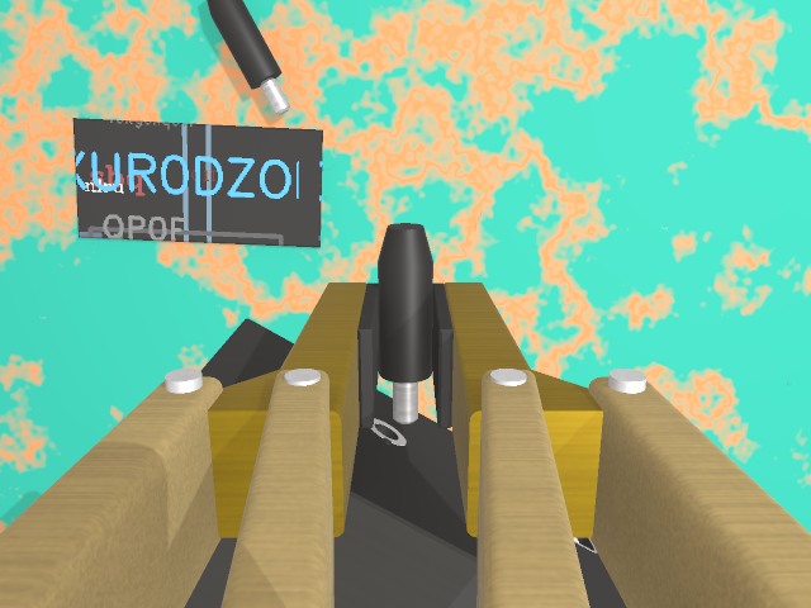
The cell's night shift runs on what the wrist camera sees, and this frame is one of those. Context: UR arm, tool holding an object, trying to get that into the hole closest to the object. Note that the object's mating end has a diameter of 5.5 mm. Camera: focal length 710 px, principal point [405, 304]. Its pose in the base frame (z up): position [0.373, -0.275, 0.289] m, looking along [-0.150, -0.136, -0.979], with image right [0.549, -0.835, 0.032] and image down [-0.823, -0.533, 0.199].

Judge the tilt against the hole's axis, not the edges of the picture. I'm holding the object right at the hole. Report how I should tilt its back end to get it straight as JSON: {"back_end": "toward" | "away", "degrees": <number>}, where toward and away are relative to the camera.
{"back_end": "away", "degrees": 13}
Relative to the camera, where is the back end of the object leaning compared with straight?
Toward the camera
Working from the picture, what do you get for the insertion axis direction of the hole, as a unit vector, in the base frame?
[-1.00, -0.05, 0.00]
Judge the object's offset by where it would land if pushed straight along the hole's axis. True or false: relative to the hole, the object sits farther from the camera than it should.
False
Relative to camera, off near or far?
Near
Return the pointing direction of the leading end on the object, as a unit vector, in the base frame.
[-0.83, -0.55, -0.09]
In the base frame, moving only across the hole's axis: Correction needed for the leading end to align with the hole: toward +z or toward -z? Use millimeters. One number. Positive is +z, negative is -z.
-3.3
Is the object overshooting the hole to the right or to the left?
right
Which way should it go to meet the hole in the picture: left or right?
Left
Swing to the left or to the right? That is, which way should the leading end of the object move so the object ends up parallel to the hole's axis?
left
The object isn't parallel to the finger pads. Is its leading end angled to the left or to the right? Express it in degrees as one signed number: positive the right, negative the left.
0
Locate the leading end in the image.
[405, 420]
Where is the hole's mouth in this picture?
[386, 431]
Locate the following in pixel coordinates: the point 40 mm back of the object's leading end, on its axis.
[405, 237]
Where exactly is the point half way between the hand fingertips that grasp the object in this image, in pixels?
[405, 323]
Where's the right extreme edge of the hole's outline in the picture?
[398, 439]
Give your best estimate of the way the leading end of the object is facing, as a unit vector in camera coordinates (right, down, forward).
[0.00, 0.96, 0.29]
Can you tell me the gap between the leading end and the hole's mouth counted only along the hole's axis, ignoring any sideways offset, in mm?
5.4 mm
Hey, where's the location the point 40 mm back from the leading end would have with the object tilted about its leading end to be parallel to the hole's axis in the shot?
[504, 261]
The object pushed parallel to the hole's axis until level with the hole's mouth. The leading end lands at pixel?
[392, 440]
